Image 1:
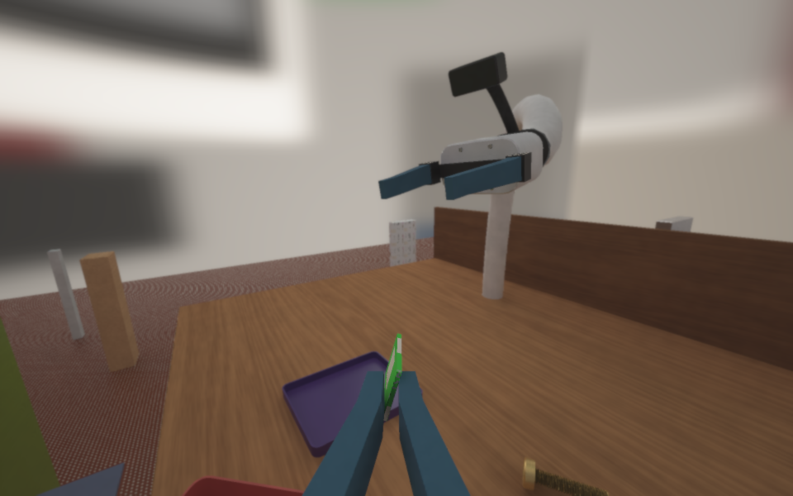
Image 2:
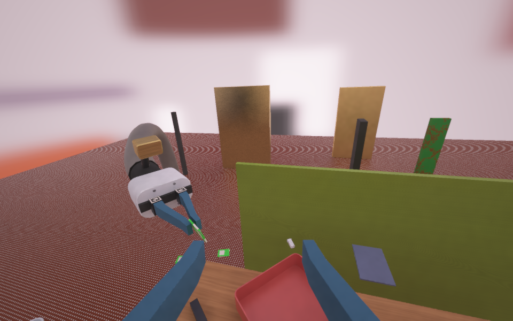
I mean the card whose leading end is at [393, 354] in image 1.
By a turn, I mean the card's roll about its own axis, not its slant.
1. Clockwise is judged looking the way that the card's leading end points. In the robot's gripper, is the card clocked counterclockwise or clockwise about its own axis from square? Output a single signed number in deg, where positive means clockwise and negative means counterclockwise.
16
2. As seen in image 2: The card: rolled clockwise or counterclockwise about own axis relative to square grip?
Counterclockwise
